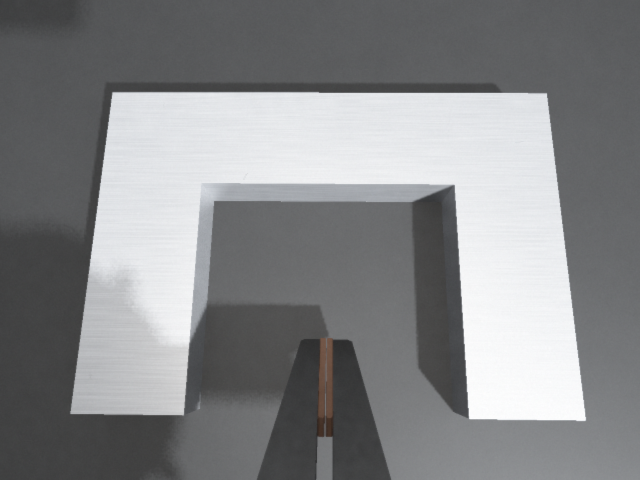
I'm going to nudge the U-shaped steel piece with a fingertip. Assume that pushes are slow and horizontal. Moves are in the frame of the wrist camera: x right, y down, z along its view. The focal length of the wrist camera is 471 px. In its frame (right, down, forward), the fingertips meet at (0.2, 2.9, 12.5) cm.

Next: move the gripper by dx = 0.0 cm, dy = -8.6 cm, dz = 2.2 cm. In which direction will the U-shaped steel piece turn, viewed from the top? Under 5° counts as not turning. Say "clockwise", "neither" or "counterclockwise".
neither

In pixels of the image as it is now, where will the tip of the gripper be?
(326, 54)

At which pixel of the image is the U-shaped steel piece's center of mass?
(327, 218)

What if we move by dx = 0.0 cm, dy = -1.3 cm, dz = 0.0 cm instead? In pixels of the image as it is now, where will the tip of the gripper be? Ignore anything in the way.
(326, 300)

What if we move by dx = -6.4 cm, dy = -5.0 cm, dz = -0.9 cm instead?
(67, 152)

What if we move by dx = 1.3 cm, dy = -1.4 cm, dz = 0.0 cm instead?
(375, 294)

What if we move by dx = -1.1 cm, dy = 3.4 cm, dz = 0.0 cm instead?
(284, 474)
